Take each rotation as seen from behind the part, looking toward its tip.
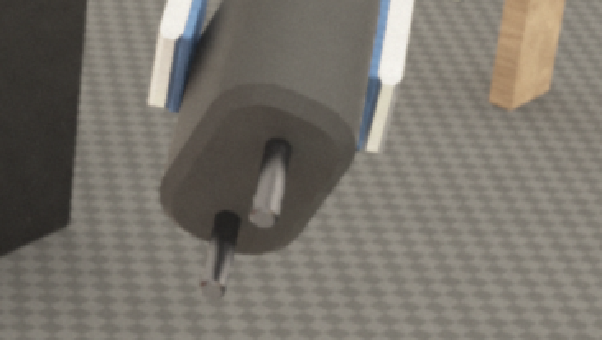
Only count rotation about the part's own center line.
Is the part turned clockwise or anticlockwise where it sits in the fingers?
Anticlockwise
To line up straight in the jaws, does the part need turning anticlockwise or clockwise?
Clockwise
